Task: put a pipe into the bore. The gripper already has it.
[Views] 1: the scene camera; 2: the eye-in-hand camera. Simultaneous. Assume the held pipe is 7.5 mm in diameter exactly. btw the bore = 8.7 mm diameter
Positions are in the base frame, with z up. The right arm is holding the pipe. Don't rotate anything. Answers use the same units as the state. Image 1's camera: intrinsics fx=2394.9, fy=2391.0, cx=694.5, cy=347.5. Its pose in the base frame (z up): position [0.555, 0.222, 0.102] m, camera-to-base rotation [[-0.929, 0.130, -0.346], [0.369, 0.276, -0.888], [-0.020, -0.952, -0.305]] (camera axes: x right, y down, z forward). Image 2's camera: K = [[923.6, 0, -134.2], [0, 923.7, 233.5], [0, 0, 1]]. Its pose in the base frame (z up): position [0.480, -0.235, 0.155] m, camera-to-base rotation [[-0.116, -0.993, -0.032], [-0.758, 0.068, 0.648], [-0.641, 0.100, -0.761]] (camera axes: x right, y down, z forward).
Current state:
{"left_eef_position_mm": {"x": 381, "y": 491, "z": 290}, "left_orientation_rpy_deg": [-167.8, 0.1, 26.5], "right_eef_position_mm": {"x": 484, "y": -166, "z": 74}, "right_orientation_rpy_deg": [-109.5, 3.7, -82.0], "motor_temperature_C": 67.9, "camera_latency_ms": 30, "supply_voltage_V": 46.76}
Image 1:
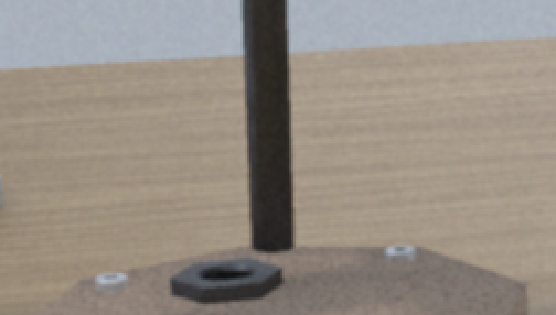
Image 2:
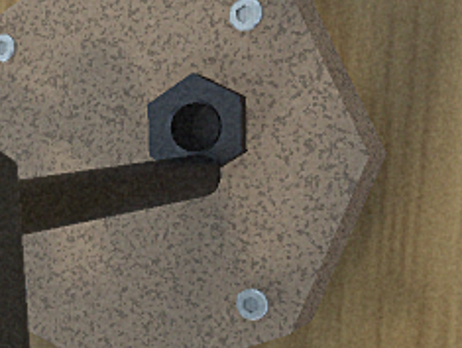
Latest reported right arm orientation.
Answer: [-109.5, 3.7, -82.0]
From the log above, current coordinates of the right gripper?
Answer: {"x": 484, "y": -166, "z": 74}
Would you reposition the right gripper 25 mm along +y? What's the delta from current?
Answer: {"x": 0, "y": 25, "z": 0}
